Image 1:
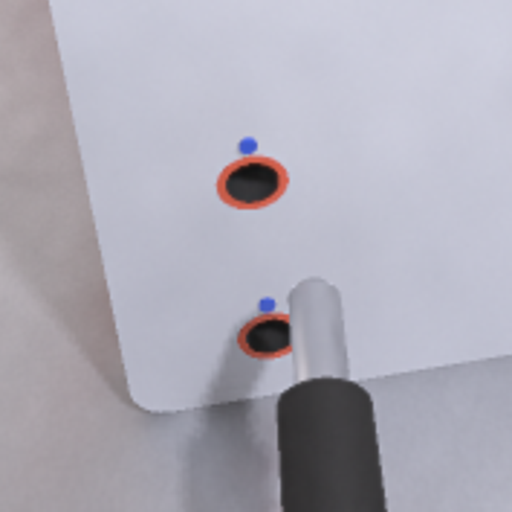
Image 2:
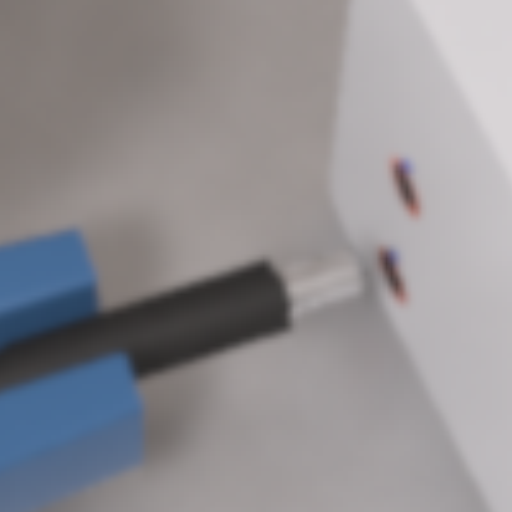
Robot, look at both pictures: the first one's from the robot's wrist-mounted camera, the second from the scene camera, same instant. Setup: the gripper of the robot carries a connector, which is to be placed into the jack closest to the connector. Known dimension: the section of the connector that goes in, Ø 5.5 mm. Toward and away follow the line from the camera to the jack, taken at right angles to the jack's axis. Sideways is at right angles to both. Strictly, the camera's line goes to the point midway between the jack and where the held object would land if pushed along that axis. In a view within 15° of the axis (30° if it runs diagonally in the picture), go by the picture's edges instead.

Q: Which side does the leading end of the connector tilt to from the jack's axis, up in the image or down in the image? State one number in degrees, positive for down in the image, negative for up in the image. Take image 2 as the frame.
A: +4

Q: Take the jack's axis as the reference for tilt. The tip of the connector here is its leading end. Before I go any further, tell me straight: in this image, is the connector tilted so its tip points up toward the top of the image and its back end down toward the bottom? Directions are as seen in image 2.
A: No

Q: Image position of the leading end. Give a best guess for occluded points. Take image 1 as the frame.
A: (313, 289)

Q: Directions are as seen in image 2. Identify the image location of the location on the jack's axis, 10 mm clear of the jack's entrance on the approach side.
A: (334, 216)

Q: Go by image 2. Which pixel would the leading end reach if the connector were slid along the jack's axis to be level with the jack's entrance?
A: (419, 242)

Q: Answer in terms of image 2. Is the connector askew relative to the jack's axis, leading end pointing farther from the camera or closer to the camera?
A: Closer

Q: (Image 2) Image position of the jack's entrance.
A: (405, 187)

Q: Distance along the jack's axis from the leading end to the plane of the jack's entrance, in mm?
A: 8.5 mm

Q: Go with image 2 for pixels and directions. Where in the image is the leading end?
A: (359, 267)

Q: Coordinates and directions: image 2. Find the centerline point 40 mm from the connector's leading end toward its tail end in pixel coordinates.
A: (59, 365)

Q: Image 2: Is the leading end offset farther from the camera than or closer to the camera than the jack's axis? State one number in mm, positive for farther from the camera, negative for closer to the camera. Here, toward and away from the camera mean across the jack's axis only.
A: +3.9

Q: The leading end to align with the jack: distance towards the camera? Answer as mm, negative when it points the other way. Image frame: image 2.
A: +3.9

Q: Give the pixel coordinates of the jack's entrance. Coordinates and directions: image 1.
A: (252, 183)

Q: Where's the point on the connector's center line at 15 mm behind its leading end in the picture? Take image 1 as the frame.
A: (329, 456)

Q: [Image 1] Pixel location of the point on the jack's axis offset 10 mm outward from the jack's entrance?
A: (264, 270)

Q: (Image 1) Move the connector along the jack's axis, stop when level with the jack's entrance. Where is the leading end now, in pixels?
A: (299, 215)

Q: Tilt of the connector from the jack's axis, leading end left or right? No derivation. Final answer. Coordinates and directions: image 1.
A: Right
